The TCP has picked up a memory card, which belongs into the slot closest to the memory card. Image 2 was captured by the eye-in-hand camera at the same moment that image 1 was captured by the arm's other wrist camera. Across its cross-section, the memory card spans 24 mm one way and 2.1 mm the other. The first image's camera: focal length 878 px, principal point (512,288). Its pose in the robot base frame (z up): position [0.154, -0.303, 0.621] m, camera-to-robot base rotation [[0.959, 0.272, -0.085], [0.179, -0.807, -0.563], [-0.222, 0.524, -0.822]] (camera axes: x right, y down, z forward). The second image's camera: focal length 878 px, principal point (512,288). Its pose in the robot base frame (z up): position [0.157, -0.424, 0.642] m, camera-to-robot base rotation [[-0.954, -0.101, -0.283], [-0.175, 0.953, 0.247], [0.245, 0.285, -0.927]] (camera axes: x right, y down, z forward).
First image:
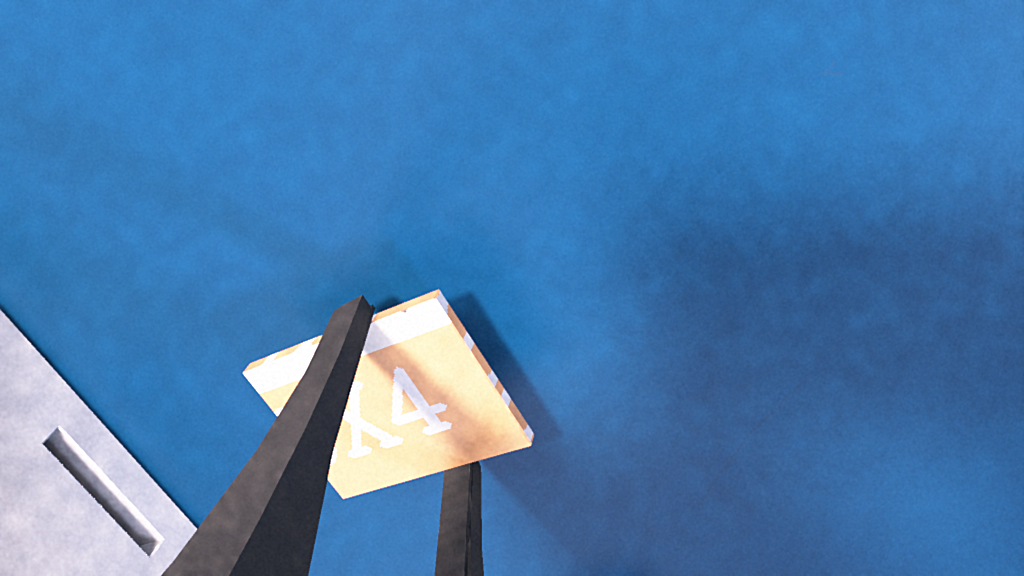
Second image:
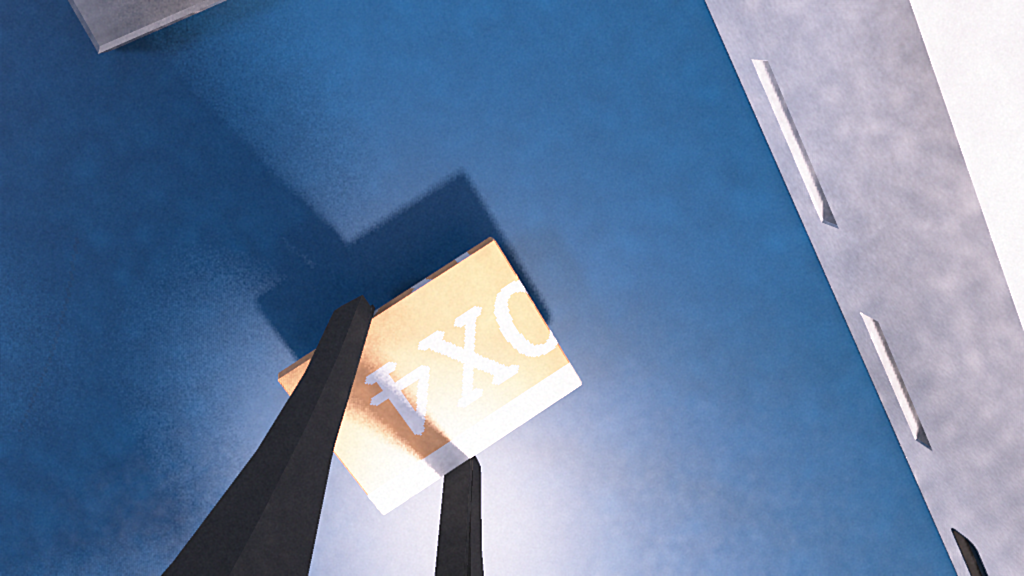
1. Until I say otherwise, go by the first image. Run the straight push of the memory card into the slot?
Yes. It's lined up and straight, so push it straight in.
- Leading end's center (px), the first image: (296,433)
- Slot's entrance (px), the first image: (106,493)
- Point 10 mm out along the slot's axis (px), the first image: (147,479)
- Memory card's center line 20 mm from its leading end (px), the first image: (410,395)
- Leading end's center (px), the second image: (538,312)
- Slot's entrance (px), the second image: (796,146)
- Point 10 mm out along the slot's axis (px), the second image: (734,185)
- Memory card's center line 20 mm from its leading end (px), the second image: (409,395)
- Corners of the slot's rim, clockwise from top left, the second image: (753,61), (767,62), (837,226), (822,221)
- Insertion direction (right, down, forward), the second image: [0.84, -0.54, 0.06]
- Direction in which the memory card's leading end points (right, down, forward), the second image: [0.84, -0.54, 0.05]
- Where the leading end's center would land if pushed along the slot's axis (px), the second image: (797,145)
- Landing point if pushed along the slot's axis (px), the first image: (105,496)
